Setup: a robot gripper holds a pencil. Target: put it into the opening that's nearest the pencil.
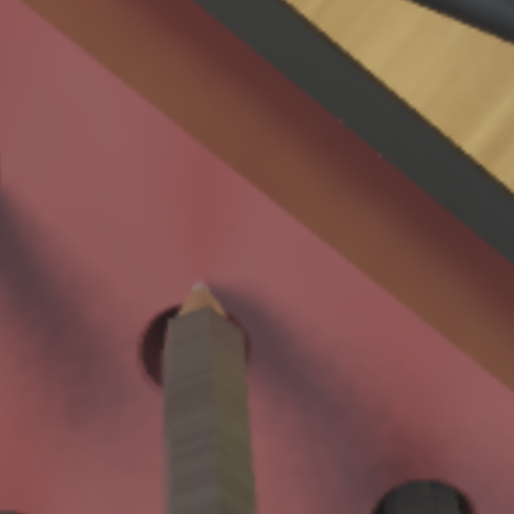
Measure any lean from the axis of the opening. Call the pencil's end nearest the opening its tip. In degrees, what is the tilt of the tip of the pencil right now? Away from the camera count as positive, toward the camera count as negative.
+4.9°
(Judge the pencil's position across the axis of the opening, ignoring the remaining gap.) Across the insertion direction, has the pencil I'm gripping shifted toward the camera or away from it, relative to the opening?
It has shifted toward the camera.
